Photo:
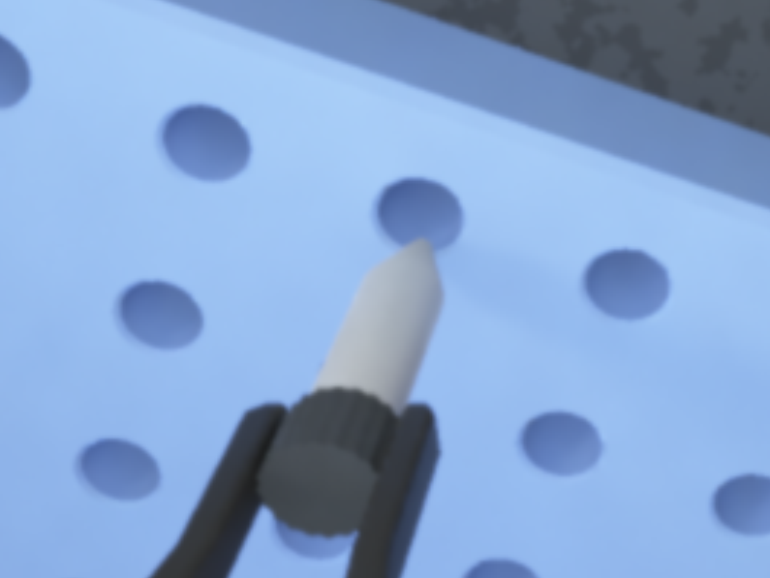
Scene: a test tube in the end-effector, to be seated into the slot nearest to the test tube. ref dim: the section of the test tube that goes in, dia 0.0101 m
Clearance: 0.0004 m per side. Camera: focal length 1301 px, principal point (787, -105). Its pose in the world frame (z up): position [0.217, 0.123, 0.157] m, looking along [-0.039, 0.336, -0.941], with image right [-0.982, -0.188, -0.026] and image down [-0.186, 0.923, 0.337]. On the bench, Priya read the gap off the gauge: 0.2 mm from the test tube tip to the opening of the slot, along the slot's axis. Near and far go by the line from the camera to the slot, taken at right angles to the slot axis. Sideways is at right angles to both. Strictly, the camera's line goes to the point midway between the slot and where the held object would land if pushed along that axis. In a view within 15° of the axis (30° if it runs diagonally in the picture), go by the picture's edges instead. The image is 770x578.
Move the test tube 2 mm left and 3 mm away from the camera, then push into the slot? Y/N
No. That move goes the wrong way. Tilt the test tube's tail end 3° left, pivoting on its leading end. Move the test tube 2 mm left and 3 mm towards the camera. Then push it straight in.
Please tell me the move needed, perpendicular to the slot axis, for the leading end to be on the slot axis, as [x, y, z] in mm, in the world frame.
[0.8, -3.9, 0.0]
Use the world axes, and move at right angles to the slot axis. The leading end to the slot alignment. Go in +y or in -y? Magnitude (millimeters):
-y, 4 mm
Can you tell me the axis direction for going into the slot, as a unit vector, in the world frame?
[0.00, 0.00, -1.00]
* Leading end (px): (422, 246)
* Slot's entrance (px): (419, 218)
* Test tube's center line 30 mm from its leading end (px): (347, 427)
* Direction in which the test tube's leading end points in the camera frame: [0.00, -0.38, 0.92]
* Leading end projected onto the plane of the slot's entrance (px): (422, 245)
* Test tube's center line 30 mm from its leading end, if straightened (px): (338, 416)
